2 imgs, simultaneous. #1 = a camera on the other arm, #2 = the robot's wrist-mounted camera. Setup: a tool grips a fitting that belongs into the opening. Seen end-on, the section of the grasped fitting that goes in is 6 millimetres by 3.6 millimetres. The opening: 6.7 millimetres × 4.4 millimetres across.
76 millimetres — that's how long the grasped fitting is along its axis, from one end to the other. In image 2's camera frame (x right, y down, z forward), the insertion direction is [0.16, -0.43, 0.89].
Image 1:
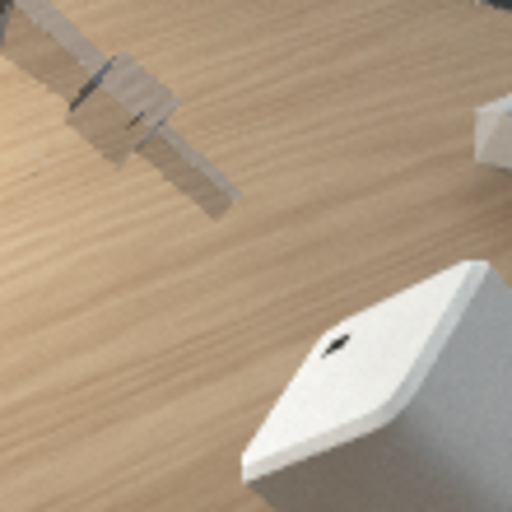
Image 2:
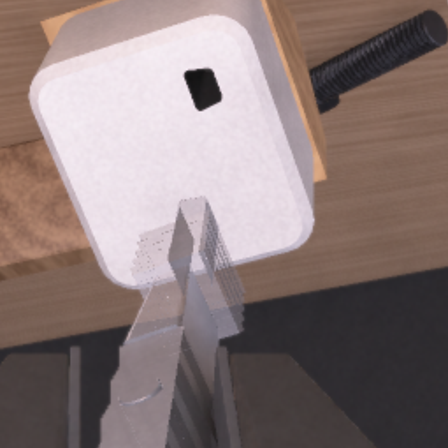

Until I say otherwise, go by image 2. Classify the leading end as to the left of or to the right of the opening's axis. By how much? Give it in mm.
right, 2.5 mm

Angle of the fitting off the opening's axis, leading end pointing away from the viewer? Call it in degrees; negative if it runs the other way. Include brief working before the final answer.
If it were straight, the fitting would be seen about 29° from end-on
It's seen about 21° from end-on
Its back end leans 29 - 21 = 8° toward the viewer, so its leading end points away from the viewer
Answer: 8

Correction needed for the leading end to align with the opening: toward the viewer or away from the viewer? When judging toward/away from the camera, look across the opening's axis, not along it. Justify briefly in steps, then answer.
Image 2: leading end at (199, 216), opening at (203, 88)
Image 1: leading end at (230, 206), opening at (336, 344)
Let g be the gap along the axis, d the offset away from image 2's camera, and s the offset to the right in image 2
s ≈ 2.5 mm
In image 2 it looks 16.2 mm out along the axis: 0.39 g + 0.92 d - 0.02 s = 16.2
In image 1 it looks 25.2 mm out along the axis: 0.96 g - 0.26 d + 0.05 s = 25.2
Solving: g = 27.7 mm, d = 5.9 mm
Answer: toward
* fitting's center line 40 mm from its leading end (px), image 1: (25, 29)
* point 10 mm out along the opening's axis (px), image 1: (292, 300)
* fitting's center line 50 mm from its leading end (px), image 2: (169, 409)
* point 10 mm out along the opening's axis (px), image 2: (198, 115)
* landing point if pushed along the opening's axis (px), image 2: (214, 128)
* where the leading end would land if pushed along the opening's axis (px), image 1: (360, 334)
